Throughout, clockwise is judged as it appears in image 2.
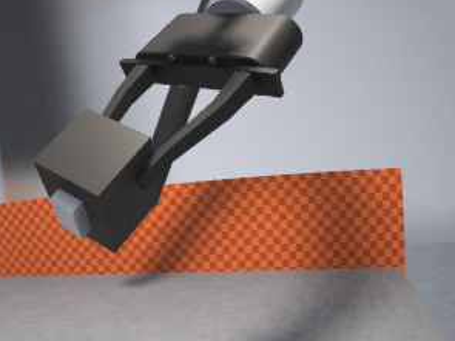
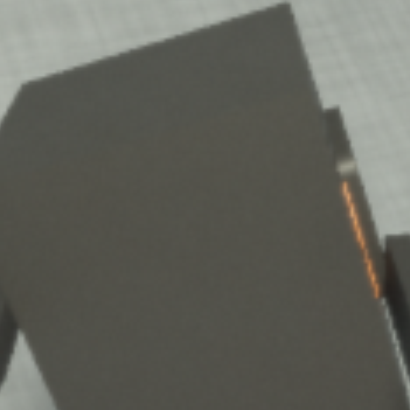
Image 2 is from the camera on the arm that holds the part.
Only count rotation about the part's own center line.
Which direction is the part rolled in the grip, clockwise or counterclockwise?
Counterclockwise
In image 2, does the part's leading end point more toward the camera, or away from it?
Away
